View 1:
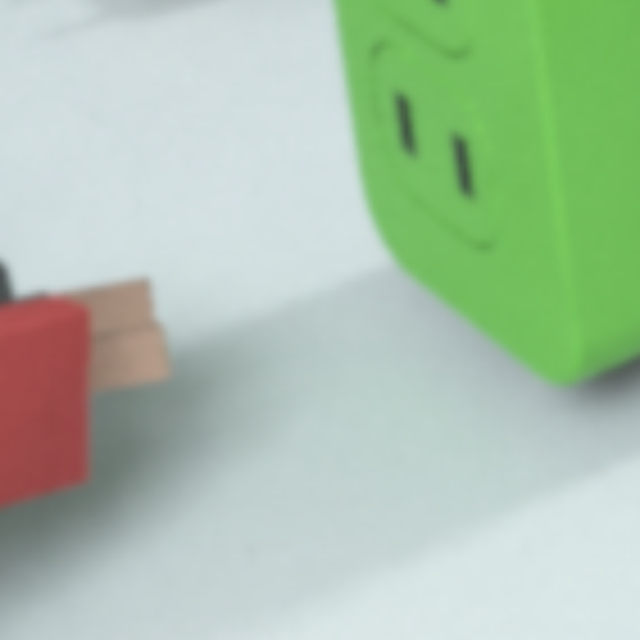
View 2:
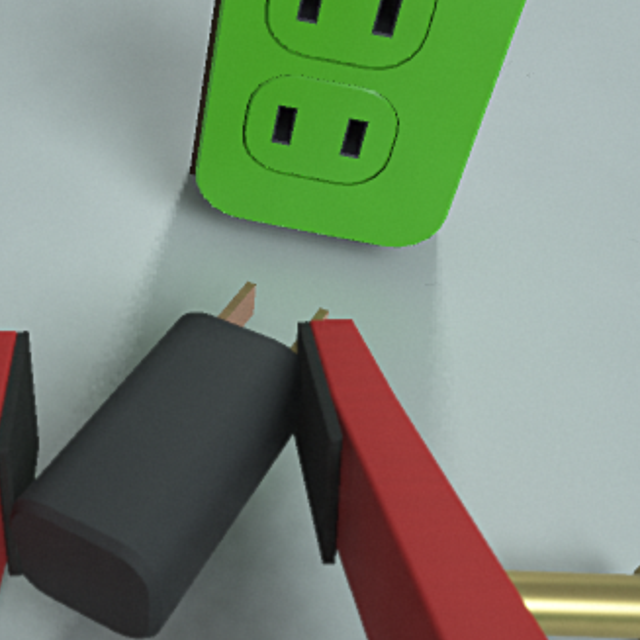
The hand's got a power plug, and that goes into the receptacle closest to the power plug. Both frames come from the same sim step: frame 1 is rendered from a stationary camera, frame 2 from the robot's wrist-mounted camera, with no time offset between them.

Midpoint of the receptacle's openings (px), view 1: (433, 145)
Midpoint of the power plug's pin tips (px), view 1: (160, 326)
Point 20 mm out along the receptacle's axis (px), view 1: (286, 207)
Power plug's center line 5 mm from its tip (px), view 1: (116, 334)
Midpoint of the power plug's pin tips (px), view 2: (287, 309)
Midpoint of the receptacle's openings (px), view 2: (318, 132)
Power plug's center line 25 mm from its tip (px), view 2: (213, 404)
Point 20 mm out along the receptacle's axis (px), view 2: (309, 200)
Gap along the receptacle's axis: 38 mm
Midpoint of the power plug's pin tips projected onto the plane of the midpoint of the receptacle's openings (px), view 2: (307, 169)
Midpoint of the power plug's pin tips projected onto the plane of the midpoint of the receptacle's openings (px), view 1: (440, 206)
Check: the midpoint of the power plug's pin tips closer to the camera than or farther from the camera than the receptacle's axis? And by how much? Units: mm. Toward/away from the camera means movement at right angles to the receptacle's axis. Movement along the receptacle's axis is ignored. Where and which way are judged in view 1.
5 mm farther
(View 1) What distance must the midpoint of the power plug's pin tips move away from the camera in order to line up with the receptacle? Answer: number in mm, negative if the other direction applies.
-5
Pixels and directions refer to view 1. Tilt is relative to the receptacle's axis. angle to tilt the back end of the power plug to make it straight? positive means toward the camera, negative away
+16°
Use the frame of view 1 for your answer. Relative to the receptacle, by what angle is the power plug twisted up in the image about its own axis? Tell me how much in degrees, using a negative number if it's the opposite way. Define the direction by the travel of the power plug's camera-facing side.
7
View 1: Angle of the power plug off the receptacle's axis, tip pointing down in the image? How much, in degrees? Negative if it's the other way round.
13
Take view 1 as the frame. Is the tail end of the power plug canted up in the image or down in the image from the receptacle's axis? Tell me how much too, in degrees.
13° up
